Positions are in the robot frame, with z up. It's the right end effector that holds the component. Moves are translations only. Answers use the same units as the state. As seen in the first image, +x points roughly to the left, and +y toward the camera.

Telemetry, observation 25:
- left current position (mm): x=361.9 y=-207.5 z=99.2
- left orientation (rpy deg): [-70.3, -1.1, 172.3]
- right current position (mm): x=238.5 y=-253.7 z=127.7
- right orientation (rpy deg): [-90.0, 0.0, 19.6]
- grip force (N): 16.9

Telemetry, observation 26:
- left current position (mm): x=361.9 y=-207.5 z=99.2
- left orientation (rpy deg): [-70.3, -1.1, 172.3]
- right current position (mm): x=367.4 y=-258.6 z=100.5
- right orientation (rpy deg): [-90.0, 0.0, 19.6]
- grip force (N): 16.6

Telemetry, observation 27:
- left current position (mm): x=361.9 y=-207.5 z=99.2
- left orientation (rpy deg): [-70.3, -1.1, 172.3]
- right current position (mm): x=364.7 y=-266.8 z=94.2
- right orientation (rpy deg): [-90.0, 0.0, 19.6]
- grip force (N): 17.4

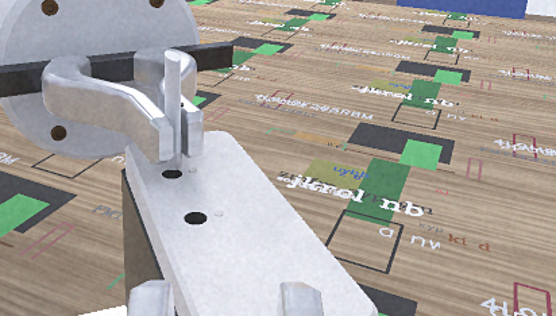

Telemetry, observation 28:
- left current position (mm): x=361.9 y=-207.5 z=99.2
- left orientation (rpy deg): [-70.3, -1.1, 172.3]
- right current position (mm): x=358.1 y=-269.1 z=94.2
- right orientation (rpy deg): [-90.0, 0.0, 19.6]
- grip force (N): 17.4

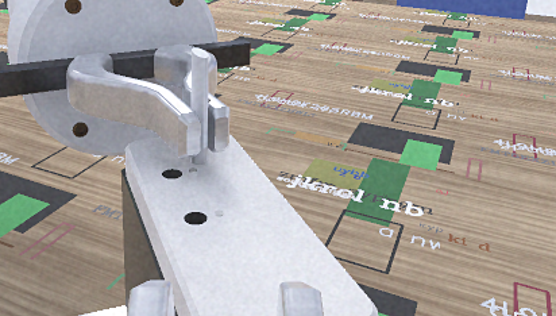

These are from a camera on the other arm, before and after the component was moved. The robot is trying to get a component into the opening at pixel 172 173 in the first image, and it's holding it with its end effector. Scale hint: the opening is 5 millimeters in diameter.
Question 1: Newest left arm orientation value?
[-70.3, -1.1, 172.3]
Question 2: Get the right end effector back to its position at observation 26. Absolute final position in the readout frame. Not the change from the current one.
x=367.4 y=-258.6 z=100.5
